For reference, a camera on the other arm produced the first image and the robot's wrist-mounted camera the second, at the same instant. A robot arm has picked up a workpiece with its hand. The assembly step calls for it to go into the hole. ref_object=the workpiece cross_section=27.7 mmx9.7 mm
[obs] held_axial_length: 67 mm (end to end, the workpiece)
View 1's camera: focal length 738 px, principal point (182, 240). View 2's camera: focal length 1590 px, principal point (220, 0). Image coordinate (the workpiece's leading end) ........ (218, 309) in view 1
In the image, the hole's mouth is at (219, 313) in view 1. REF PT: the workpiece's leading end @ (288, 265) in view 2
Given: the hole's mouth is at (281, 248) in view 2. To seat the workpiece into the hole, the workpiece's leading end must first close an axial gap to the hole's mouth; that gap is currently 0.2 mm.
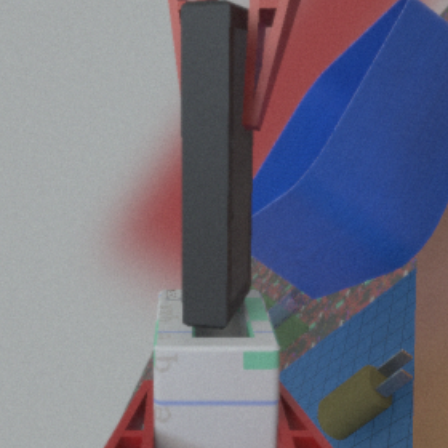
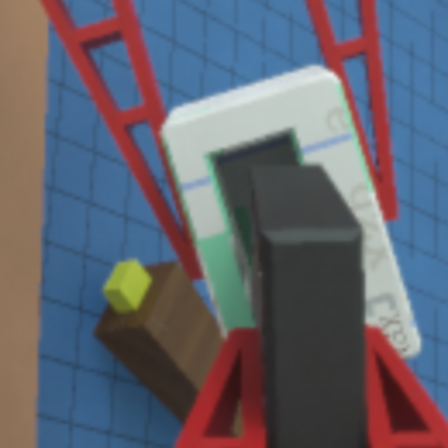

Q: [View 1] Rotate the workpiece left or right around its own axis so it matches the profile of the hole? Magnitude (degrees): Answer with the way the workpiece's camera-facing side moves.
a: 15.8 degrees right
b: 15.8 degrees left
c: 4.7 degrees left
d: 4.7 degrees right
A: a

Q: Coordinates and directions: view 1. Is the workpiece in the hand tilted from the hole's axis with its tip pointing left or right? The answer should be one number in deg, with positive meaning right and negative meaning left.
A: 0.2

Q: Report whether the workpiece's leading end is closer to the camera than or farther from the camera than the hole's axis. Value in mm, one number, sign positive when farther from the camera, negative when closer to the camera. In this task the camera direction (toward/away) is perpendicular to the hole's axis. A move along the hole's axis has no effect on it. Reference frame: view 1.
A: 2.4

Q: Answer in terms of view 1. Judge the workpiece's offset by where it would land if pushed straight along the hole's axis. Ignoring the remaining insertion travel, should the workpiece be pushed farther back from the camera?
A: No.
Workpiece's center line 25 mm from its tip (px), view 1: (219, 203)
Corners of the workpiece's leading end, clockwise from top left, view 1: (215, 292), (245, 294), (222, 329), (188, 326)
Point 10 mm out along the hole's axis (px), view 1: (220, 271)
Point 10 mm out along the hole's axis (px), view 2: (284, 260)
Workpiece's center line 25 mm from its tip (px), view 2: (296, 298)
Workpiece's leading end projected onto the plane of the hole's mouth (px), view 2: (288, 265)
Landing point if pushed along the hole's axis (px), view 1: (218, 310)
